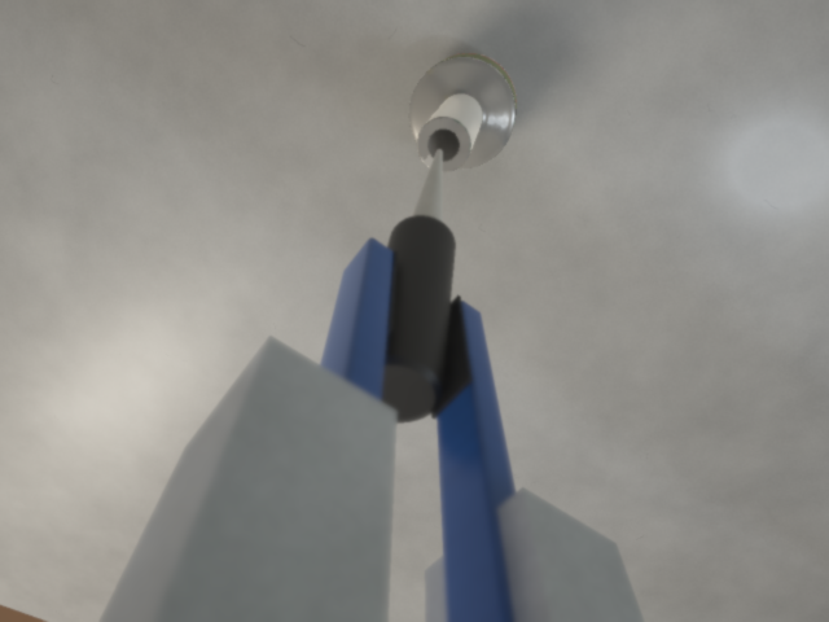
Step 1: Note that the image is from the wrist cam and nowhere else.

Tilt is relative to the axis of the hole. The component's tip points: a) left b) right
a
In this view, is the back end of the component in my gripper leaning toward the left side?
No
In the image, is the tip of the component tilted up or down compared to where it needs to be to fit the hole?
up
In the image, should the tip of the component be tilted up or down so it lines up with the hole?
down
